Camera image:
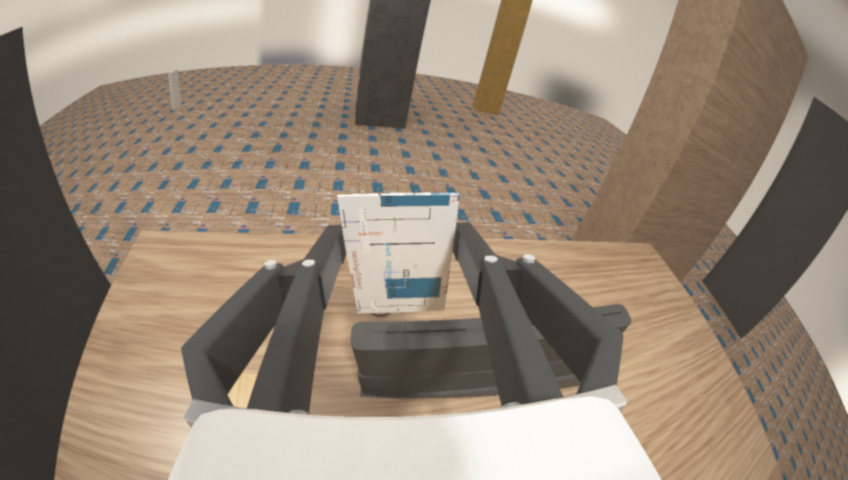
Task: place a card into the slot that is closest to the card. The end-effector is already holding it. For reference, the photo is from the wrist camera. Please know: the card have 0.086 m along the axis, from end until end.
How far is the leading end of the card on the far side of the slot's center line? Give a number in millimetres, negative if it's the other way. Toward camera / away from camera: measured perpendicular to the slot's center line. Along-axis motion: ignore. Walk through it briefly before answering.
Tip at (401, 311), slot at (426, 331)
Gap along the axis ≈ 21.1 mm
Pushed straight in, it lands at (401, 329)
Its miss has a component of 0.8 px further from the camera
Scale that way ≈ 1.25 px/mm
Offset = 0.8 / 1.25 = 0.6 mm
Final answer: 0.6
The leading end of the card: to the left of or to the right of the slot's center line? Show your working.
Tip at (401, 311), slot at (426, 331)
Gap along the axis ≈ 21.1 mm
Pushed straight in, it lands at (401, 329)
Its miss has a component of 25.1 px to the left
Scale that way ≈ 1.49 px/mm
Offset = 25.1 / 1.49 = 16.8 mm
Final answer: left
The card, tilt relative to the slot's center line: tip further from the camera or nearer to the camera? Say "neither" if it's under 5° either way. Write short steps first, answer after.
If it were straight, the card would be seen about 35° from end-on
It's seen about 36° from end-on
Its rear end leans 36 - 35 = 1° further from the camera, so its tip points nearer to the camera
Final answer: neither
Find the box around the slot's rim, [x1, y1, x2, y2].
[387, 328, 464, 333]
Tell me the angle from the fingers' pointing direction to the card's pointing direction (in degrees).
71°
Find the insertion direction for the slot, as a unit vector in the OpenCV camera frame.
[-0.05, 0.74, 0.67]
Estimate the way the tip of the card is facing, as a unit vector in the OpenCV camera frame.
[-0.03, 0.75, 0.66]
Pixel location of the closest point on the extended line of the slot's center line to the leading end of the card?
(428, 313)
